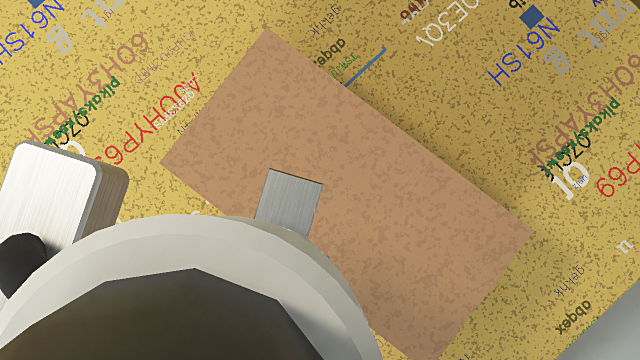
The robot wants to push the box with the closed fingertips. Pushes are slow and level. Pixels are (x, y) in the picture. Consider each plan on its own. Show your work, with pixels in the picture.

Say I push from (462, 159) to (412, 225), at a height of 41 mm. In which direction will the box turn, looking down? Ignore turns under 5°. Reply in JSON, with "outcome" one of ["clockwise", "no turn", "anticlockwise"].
Center of mass: (343, 198)
Looking along the push, its line passes 48 mm left of the center of mass.
Pushing on the left turns it clockwise.
Answer: {"outcome": "clockwise"}

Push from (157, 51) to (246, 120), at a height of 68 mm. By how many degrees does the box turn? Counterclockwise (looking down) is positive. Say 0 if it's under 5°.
Center of mass: (343, 198)
The line of the push goes through the center of mass.
That leaves almost no lever to turn it.
Answer: 0

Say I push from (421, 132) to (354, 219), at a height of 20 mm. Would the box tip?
Center of mass: (343, 198)
The push is 20 mm up, and the edge of the base is 55 mm past the center of mass.
Tipping takes table friction over about 2.8, and most tables have less.
Answer: No
